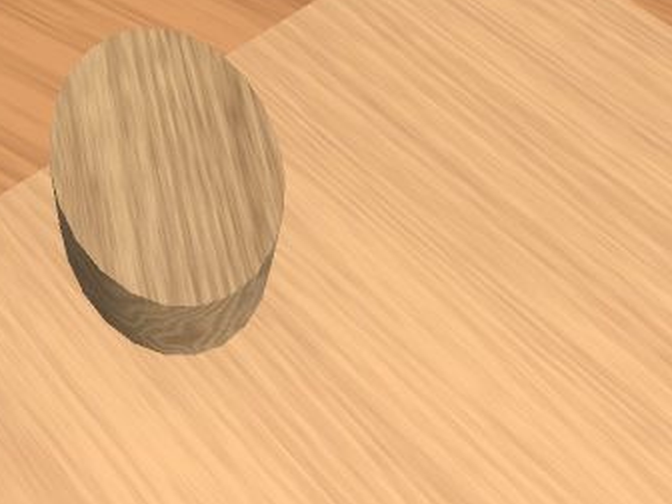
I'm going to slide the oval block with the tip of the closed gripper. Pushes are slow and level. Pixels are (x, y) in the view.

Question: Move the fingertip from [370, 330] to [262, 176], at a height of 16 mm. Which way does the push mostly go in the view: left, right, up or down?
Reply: up

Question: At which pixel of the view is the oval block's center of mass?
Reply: [164, 183]

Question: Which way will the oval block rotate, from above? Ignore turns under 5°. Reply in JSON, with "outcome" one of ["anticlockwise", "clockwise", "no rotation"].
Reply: {"outcome": "anticlockwise"}
